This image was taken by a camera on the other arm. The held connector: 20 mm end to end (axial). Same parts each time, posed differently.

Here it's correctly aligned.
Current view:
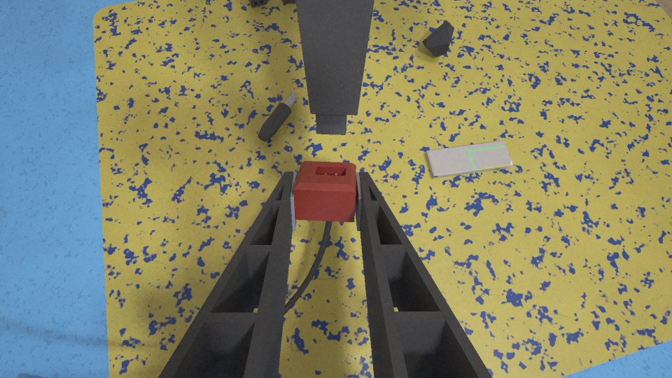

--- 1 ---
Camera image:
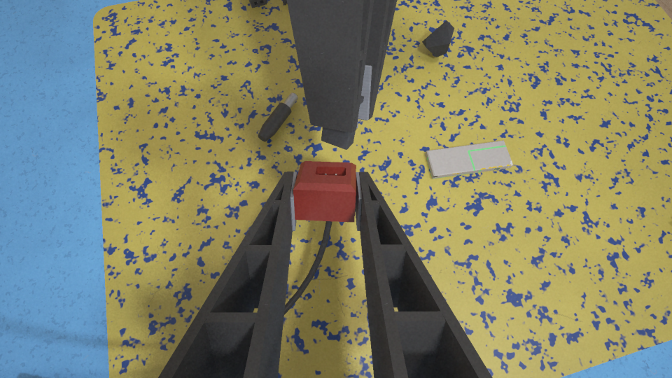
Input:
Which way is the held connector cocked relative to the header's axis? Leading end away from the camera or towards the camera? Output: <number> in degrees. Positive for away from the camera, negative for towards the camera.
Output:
9
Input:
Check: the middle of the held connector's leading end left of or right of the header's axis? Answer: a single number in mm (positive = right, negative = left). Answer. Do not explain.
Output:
2.3
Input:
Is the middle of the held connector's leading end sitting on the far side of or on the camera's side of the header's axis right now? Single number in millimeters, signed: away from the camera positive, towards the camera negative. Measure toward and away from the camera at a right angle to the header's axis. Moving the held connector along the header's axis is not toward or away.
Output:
0.6
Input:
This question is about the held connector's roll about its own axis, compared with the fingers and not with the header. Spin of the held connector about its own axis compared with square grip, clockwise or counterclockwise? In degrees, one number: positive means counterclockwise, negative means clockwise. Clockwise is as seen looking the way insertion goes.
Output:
2
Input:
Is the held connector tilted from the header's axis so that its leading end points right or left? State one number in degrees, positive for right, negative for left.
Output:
-6
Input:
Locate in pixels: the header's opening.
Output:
[330, 170]
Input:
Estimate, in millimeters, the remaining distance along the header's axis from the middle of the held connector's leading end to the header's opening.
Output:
12.5 mm

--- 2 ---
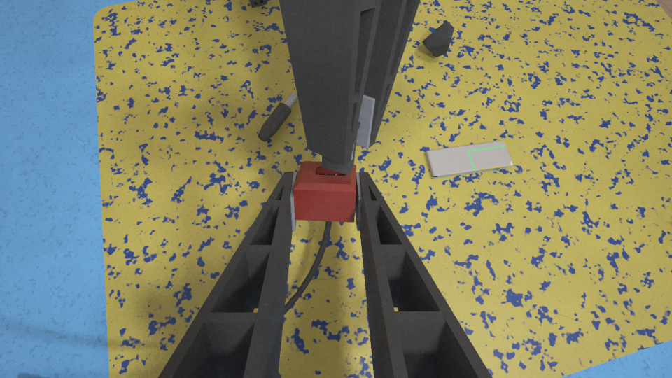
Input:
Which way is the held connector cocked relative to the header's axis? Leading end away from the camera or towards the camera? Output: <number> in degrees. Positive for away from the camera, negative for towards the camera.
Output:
8
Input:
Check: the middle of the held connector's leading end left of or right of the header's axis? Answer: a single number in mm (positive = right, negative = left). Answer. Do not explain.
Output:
2.7
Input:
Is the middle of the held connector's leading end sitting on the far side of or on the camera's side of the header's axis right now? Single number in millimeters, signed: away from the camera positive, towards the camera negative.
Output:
-4.0
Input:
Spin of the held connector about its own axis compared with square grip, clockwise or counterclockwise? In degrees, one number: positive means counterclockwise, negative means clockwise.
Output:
16
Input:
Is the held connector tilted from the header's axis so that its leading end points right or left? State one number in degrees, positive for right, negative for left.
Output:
-3
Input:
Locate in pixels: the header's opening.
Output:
[330, 170]
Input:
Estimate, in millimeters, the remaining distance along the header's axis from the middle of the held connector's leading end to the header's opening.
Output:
3.7 mm

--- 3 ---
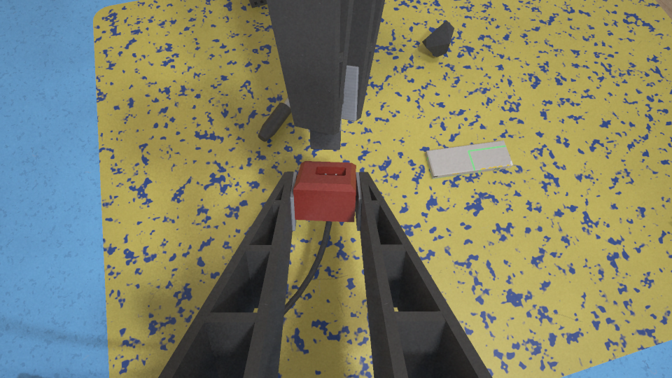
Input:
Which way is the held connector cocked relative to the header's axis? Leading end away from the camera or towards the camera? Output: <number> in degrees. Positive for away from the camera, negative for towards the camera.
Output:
0
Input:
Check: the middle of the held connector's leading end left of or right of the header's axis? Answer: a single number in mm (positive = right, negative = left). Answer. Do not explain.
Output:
-2.1
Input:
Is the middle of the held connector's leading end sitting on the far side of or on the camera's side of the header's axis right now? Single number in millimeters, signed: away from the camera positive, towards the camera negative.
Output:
-2.0
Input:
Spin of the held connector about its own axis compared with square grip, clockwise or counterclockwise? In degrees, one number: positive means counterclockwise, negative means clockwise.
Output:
27
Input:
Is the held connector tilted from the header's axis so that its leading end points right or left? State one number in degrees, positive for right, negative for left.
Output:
0
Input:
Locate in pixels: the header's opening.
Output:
[330, 170]
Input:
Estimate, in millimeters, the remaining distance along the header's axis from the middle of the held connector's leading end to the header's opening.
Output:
11.6 mm
